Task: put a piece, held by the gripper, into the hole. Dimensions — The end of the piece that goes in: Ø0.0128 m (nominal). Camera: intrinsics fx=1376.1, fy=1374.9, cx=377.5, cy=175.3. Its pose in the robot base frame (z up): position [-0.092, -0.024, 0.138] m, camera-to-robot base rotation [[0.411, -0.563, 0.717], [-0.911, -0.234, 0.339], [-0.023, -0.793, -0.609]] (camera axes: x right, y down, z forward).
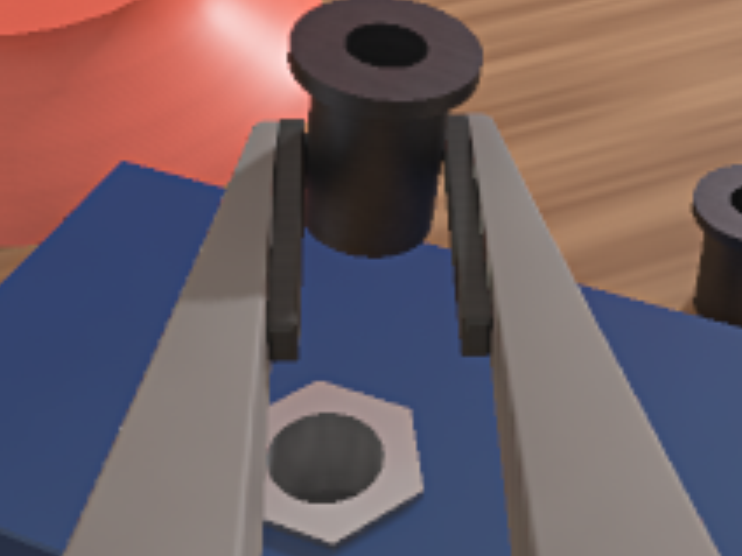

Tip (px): (367, 214)
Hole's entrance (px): (325, 456)
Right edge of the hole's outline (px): (384, 453)
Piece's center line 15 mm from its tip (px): (381, 86)
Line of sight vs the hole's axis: 41°
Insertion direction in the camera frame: [0.02, 0.79, 0.61]
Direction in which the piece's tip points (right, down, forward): [-0.09, 0.79, 0.60]
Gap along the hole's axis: 35.1 mm
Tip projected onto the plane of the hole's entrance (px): (375, 457)
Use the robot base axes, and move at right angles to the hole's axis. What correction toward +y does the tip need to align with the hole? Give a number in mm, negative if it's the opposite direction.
+5.2
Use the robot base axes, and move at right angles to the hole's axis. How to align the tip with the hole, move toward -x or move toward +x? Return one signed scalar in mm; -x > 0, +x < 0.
+2.2
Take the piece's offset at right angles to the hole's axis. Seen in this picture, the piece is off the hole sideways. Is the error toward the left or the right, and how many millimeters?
Toward the right, 5.6 mm
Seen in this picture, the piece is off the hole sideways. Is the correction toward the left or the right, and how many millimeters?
Toward the left, 5.6 mm
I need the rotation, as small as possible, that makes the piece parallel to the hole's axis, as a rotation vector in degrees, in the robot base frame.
[-6, -3, 0]
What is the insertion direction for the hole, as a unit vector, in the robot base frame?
[0.00, 0.00, -1.00]
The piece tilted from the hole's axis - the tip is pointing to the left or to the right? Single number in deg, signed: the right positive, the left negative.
-7
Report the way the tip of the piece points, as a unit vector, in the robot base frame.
[-0.05, 0.10, -0.99]
